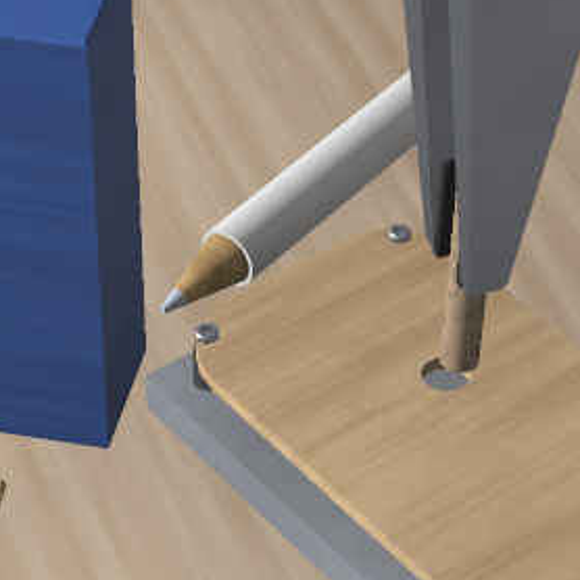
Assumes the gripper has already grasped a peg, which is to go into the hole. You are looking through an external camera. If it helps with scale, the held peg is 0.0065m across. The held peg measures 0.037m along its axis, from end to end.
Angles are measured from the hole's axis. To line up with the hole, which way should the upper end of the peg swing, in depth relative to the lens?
Toward the lens
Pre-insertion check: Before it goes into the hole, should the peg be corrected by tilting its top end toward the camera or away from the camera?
Its top end should be tilted 4° toward the camera.
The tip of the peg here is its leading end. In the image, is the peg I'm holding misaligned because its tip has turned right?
No
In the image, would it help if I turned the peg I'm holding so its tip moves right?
Yes
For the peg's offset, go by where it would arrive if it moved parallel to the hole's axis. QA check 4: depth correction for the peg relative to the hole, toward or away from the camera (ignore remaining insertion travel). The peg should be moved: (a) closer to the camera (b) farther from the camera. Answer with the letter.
a
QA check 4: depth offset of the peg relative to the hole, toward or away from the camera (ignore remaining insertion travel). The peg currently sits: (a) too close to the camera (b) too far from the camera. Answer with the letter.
b
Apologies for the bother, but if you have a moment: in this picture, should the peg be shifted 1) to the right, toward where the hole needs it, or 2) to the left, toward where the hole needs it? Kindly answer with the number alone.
2
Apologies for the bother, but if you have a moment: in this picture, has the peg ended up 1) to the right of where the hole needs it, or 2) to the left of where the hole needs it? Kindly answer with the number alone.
1
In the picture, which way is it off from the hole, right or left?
right
